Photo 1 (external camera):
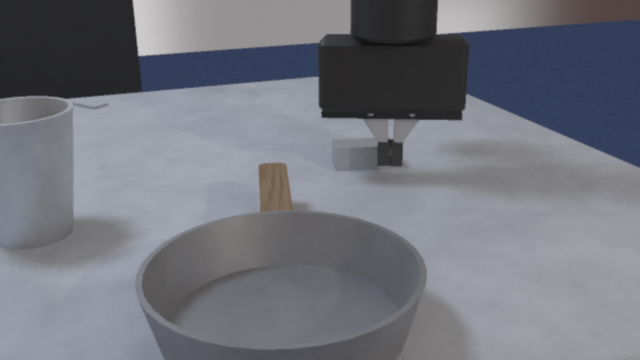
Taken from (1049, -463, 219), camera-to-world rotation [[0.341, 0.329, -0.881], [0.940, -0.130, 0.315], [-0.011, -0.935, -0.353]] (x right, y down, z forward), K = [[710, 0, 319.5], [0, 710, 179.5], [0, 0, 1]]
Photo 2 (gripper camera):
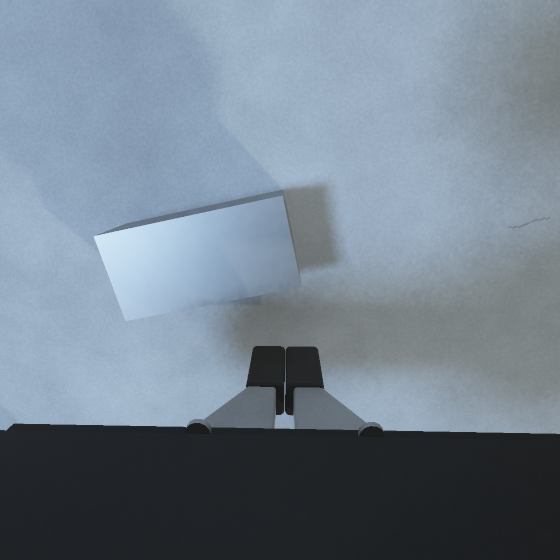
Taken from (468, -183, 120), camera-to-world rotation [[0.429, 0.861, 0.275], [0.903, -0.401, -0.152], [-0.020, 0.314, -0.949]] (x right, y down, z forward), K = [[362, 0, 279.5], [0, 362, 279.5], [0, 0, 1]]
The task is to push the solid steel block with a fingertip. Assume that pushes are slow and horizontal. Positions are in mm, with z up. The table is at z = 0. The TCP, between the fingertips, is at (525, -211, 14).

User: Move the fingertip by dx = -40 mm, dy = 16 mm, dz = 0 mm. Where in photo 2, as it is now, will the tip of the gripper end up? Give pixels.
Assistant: (276, 232)

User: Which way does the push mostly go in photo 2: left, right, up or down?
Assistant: up

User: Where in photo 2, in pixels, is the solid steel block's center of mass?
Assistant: (207, 252)

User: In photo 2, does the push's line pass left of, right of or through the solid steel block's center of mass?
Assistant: Right of it

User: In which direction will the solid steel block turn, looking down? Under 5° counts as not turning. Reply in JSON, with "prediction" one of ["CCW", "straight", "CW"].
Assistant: {"prediction": "CCW"}
